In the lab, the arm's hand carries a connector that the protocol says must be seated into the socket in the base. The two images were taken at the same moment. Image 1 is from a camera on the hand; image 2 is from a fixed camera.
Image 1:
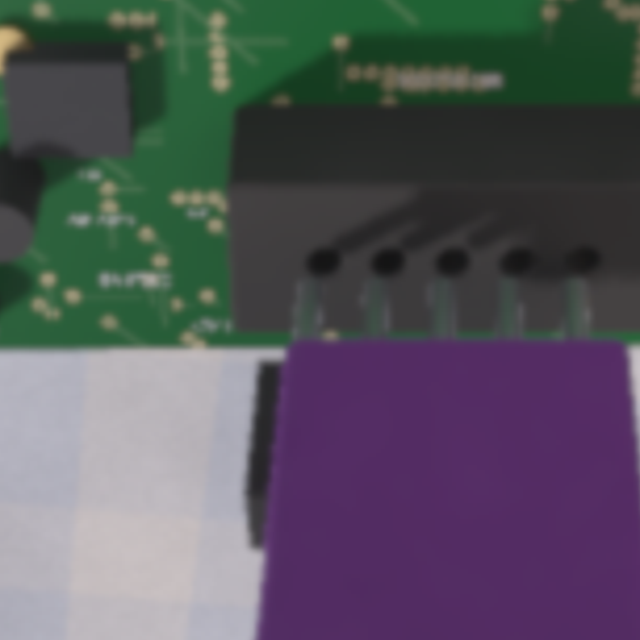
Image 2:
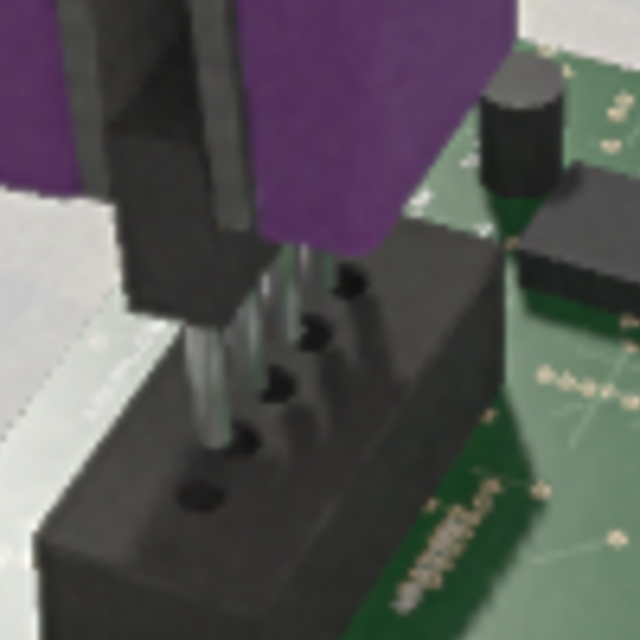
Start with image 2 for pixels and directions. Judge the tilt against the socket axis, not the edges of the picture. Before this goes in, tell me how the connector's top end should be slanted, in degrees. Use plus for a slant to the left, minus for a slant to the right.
-3.6°
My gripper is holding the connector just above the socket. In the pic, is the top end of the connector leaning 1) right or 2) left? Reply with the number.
2
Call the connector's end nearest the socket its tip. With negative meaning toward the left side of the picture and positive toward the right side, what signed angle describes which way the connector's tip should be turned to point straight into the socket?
-3.6°
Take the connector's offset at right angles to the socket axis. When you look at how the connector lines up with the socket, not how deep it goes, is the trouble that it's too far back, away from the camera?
Yes
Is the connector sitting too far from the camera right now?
Yes
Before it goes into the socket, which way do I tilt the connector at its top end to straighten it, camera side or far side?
Camera side
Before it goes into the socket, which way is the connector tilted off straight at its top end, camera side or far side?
Far side
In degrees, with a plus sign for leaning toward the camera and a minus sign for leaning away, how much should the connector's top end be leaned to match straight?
+4.5°
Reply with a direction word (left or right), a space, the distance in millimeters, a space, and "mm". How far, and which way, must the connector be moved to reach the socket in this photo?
left 0.8 mm
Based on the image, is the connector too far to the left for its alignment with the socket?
No
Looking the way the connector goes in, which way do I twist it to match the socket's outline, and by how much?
Clockwise, 2.0°
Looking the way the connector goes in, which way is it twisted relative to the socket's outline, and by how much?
Counterclockwise, 2.0°
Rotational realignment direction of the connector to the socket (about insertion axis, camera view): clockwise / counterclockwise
clockwise
